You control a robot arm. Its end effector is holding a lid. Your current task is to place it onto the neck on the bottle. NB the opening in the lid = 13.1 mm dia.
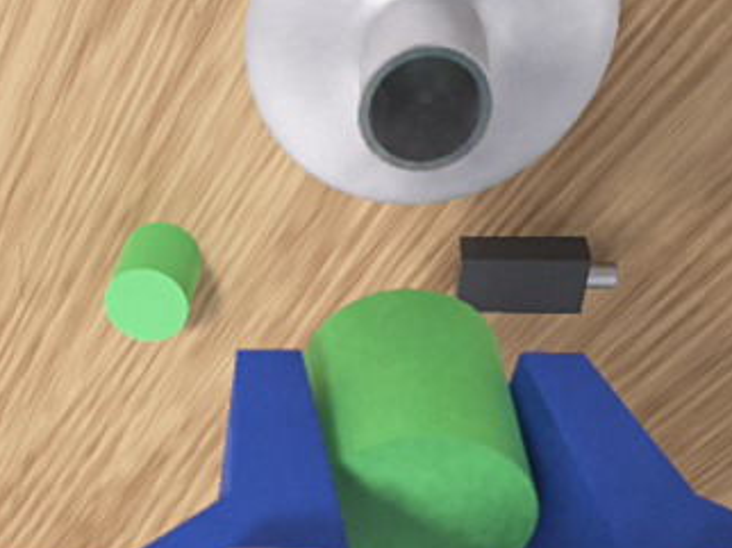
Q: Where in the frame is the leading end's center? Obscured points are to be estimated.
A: (398, 366)
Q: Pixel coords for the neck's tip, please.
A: (424, 110)
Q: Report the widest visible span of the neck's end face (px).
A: 142 px
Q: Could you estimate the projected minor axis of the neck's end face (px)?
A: 125 px
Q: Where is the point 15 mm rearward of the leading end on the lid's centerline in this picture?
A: (414, 491)
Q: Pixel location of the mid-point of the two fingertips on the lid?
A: (391, 427)
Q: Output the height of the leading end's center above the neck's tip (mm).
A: 23.5 mm
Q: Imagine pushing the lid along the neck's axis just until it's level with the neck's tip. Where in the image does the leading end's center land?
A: (400, 228)
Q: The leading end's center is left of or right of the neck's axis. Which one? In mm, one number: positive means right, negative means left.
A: -2.3
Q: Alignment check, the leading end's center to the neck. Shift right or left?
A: Right
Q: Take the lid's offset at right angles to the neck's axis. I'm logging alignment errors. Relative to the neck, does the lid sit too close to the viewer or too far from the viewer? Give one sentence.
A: It sits too far from the viewer.
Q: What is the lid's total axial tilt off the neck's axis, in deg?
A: 5 degrees
